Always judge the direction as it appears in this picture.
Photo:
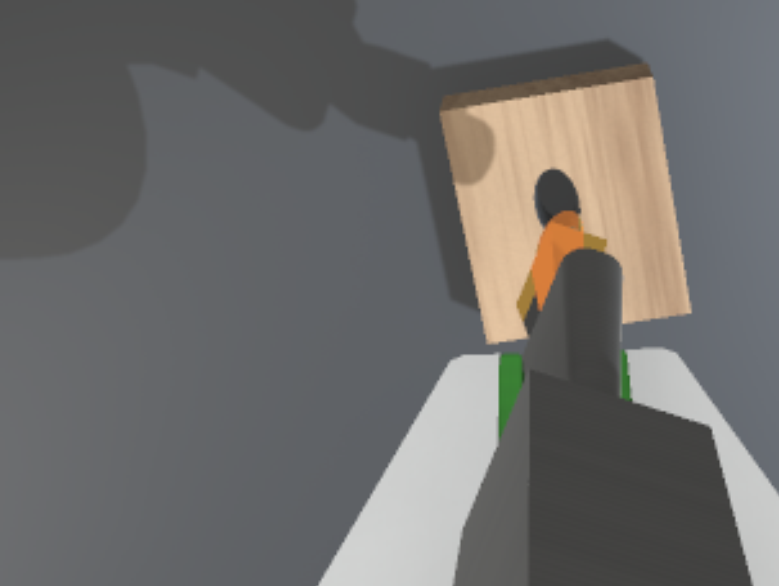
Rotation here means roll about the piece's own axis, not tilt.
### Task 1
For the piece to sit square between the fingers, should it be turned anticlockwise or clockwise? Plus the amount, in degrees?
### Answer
Anticlockwise, 23°
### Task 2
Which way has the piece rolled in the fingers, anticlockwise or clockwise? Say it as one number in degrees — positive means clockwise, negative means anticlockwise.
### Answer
23
